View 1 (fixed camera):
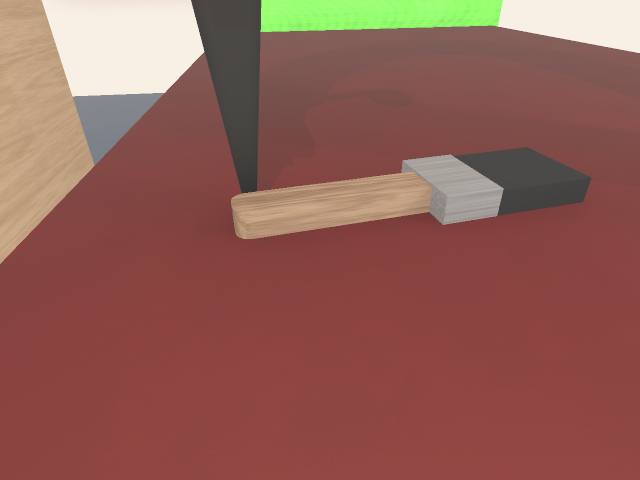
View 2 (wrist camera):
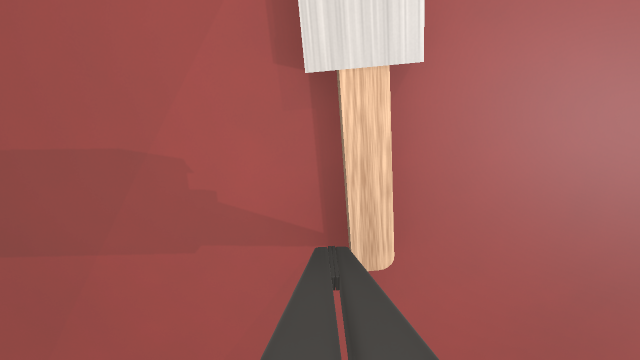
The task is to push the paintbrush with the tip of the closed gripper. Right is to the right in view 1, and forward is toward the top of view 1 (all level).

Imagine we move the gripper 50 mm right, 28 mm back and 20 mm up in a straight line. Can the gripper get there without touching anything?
No.
